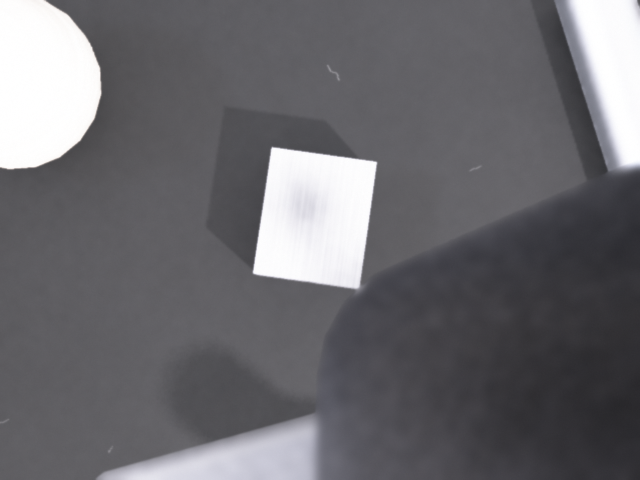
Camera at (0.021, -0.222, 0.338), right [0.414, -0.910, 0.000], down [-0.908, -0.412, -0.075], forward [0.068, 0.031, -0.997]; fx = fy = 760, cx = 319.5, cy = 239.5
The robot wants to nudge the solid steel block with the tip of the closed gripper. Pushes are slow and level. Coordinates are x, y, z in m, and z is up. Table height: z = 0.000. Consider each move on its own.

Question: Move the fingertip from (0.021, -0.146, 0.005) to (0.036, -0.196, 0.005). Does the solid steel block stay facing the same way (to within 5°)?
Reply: No.

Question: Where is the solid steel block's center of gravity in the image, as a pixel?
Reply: (315, 220)

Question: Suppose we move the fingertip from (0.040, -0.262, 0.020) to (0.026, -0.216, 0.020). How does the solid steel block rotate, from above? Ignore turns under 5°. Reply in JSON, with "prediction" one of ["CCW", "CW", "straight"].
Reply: {"prediction": "CW"}

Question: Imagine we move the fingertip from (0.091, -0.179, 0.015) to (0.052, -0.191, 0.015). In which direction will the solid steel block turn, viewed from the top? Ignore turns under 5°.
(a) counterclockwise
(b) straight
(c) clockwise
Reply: a

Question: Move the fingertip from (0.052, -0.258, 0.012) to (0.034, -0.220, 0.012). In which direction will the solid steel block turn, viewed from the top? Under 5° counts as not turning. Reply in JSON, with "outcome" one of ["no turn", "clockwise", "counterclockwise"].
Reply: {"outcome": "clockwise"}

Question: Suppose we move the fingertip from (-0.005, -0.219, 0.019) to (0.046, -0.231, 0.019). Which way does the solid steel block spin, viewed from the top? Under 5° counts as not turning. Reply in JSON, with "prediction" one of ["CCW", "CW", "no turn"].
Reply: {"prediction": "CCW"}

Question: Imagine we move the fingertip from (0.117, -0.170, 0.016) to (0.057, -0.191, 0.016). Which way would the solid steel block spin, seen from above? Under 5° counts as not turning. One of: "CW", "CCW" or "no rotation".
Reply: CCW

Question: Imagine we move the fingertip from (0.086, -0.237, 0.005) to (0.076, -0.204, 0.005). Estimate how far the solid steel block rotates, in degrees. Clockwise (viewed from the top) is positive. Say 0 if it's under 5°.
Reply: -36
